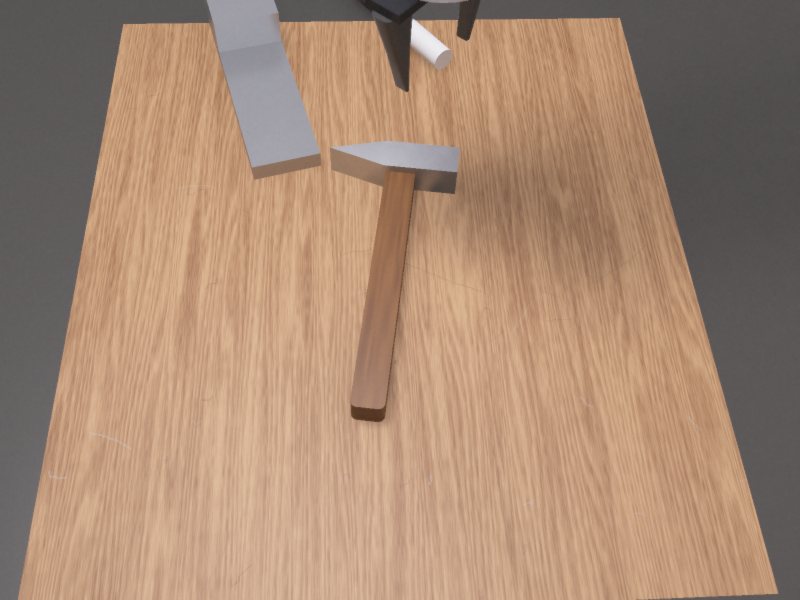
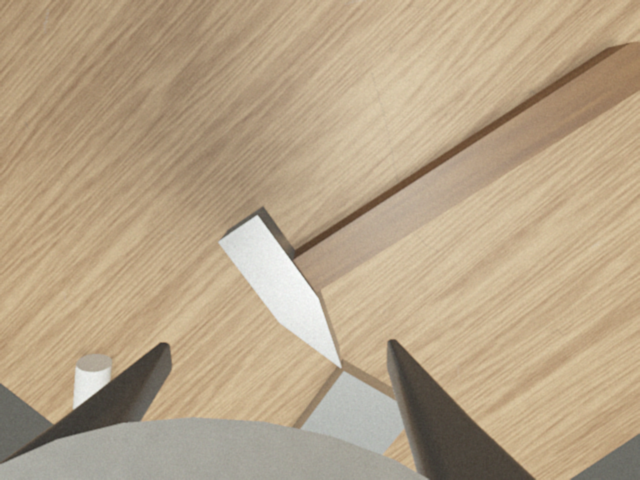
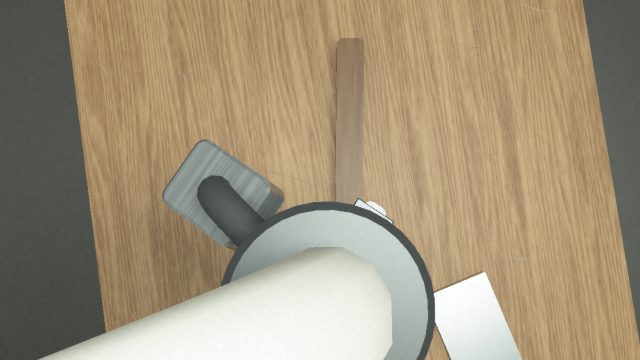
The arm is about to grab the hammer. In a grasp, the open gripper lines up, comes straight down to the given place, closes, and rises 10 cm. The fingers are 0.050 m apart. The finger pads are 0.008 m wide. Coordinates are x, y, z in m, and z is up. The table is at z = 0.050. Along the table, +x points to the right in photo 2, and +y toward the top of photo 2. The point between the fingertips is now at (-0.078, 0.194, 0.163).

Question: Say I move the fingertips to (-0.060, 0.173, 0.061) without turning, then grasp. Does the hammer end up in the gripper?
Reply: No
